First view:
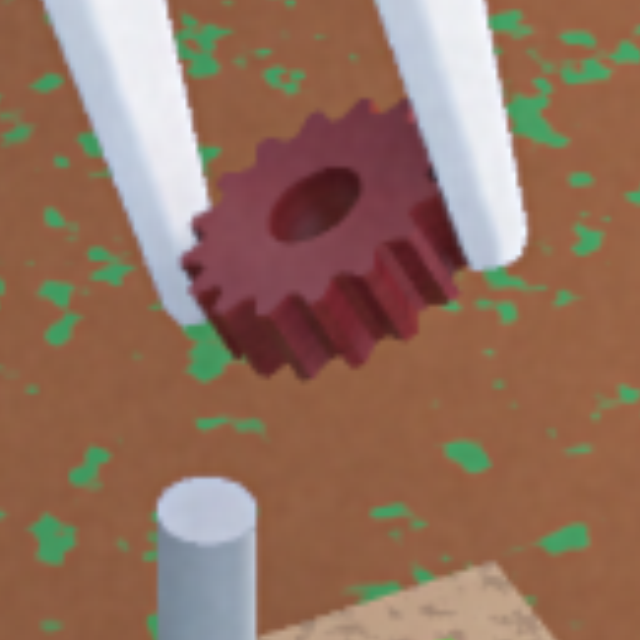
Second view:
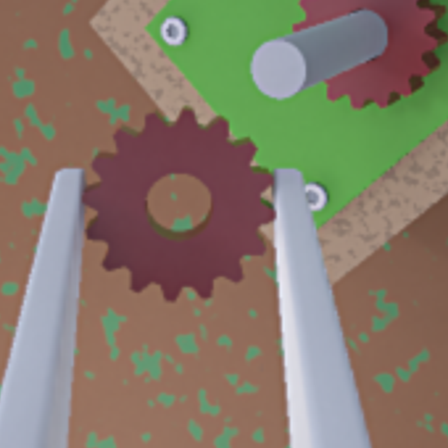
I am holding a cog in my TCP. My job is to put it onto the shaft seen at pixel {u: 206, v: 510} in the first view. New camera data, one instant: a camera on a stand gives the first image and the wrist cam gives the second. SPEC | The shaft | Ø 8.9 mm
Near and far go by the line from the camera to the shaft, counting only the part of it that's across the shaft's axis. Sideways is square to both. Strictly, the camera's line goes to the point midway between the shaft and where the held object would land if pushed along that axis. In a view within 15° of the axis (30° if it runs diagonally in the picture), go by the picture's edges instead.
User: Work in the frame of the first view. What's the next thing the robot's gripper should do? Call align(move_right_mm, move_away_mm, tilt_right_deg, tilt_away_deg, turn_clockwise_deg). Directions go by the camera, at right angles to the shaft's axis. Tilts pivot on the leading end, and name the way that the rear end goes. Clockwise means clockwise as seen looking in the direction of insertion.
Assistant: align(-13.4, -13.8, 29, -1, 0)
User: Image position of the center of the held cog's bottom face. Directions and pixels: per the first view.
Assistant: [357, 269]
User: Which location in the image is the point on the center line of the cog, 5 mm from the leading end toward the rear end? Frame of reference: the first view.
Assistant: [331, 230]
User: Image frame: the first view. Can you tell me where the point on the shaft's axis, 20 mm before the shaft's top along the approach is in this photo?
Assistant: [206, 338]
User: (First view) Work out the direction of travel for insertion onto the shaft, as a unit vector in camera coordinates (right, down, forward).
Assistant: [0.04, 0.84, 0.53]
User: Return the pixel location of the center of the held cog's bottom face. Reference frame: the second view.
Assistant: [179, 198]
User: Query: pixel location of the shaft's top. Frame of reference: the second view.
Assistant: [278, 69]
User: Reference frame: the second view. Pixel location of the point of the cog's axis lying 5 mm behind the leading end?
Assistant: [179, 203]
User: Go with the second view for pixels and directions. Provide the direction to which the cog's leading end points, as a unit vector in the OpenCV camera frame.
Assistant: [0.00, -0.16, 0.99]
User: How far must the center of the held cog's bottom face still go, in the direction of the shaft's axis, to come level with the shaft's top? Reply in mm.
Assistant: 16.9 mm
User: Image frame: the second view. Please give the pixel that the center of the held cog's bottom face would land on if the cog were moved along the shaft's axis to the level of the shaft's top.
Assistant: [227, 172]
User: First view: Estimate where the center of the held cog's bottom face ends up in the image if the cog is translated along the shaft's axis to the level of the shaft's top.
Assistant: [354, 412]
